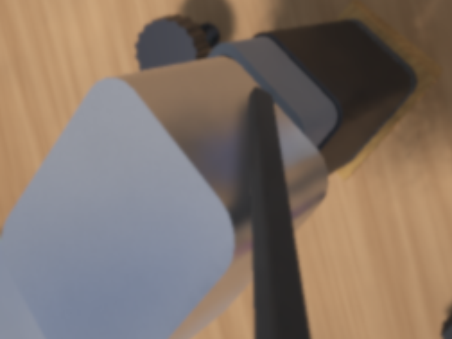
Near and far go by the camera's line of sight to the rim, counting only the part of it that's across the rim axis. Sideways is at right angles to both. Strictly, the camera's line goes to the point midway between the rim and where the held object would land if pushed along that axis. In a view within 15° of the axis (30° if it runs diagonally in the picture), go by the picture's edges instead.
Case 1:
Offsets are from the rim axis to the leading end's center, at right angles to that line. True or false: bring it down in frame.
False

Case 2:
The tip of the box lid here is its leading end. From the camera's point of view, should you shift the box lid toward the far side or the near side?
The far side
